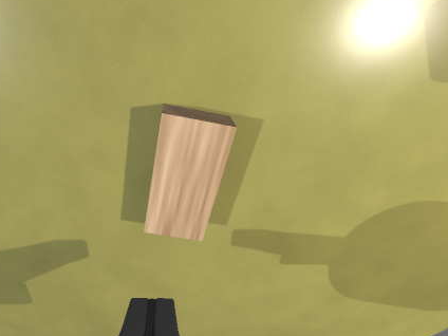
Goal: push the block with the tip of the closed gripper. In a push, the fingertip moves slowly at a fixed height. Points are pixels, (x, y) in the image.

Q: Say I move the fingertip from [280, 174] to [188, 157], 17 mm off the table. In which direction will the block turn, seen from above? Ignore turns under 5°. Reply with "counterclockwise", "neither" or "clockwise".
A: counterclockwise
